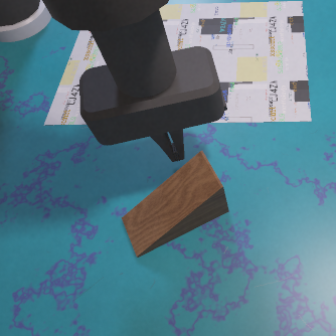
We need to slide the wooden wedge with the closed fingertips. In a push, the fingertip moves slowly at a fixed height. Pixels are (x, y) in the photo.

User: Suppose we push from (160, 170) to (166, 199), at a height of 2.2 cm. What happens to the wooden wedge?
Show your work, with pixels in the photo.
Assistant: In the photo, it goes mostly down.
The center of mass is at (185, 201).
The push's line passes left of the center of mass.
Pushing down, left of the center of mass, turns it counterclockwise.
Answer: It slides, and turns counterclockwise by about 20° (seen from above).
